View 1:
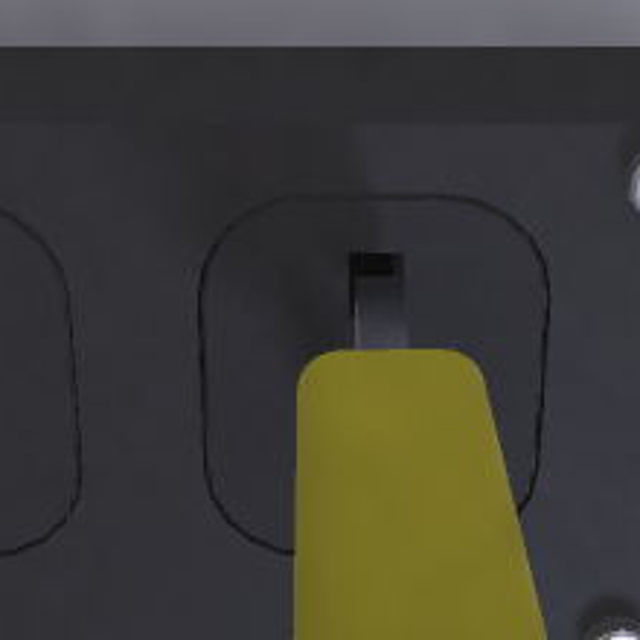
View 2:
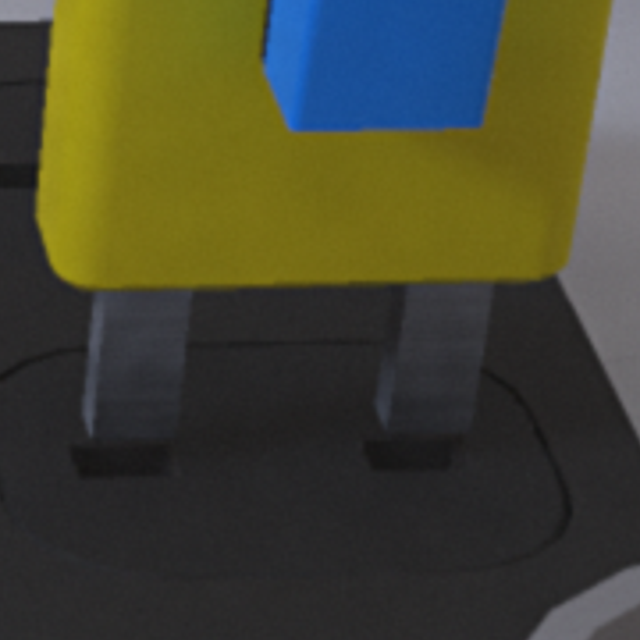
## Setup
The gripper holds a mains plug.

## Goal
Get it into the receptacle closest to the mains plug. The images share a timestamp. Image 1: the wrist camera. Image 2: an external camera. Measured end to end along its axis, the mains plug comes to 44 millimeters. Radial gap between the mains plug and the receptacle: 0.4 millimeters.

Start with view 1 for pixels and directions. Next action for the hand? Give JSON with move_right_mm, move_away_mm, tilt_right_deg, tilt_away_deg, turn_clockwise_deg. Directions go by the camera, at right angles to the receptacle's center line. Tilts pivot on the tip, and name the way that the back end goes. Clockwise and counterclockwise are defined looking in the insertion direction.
{"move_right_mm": 0.0, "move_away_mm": 0.1, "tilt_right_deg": 0, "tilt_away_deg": 0, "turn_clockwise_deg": 0}

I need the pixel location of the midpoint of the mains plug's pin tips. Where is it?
[374, 402]

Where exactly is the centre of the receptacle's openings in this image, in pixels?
[372, 386]

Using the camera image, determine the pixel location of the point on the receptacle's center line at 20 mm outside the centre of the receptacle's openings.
[386, 562]

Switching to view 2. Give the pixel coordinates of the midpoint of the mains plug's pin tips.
[274, 427]

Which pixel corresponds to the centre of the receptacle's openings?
[269, 454]

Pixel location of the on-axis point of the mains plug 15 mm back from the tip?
[297, 252]

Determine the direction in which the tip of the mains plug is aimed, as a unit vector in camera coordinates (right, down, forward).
[0.03, 0.82, 0.58]

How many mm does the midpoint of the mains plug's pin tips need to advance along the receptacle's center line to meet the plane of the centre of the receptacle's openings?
2.4 mm

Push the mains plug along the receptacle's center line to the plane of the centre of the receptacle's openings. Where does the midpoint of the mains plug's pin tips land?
[271, 454]

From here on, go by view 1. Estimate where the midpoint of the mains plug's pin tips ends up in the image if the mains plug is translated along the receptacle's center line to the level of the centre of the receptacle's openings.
[372, 384]
